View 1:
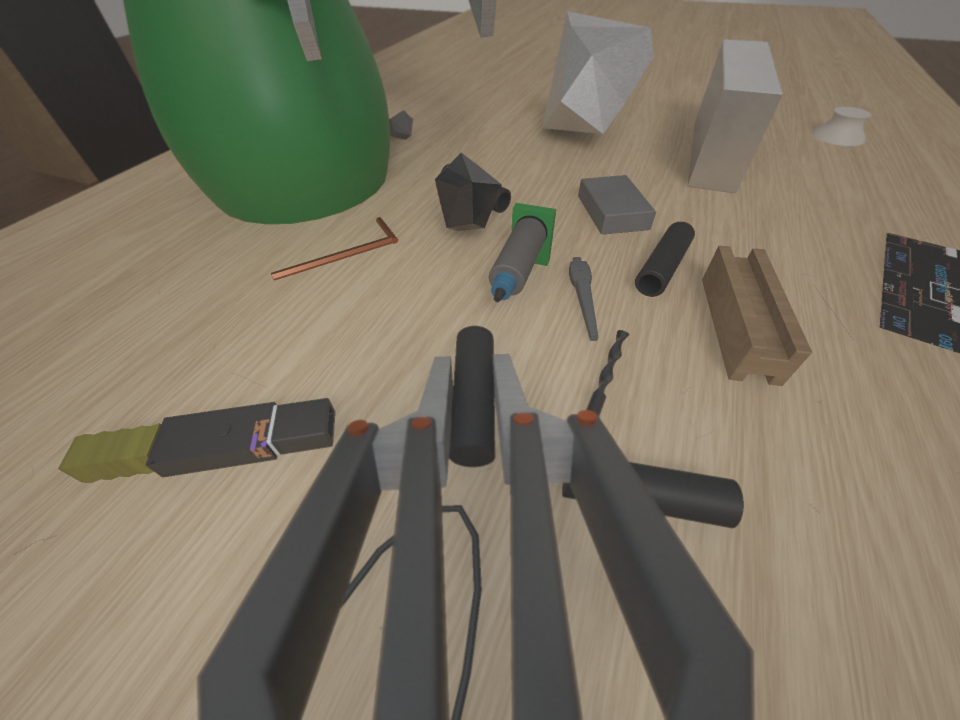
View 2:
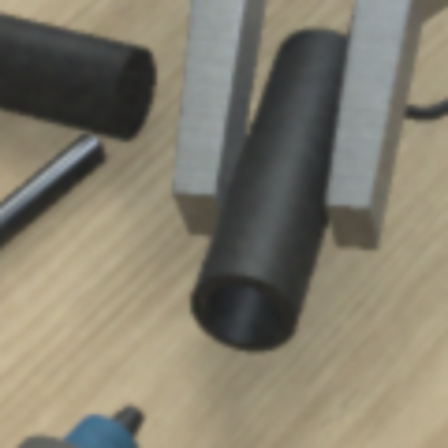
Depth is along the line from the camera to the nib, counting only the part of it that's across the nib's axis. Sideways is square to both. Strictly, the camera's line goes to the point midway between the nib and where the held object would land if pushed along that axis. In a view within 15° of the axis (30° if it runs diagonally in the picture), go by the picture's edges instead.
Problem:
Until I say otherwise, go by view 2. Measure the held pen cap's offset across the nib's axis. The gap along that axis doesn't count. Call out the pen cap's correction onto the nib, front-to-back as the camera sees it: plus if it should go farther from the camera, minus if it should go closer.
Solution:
-0.8 mm

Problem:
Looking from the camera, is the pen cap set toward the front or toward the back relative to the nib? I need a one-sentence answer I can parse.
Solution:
It is set toward the back.

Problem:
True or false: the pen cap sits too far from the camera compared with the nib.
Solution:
True

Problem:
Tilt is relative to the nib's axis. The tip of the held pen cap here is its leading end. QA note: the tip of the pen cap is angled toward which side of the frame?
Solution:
Right

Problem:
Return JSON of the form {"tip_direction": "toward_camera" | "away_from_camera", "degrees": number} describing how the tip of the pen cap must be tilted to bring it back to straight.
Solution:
{"tip_direction": "away_from_camera", "degrees": 10.3}

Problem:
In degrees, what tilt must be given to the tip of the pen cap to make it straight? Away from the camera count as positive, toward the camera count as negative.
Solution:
+10.3°

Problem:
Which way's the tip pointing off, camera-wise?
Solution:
Toward the camera.

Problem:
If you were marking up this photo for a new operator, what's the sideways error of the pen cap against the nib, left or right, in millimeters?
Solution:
Right, 2.3 mm

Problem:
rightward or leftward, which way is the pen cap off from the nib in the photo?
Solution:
rightward

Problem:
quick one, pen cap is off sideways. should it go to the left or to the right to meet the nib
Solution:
to the left
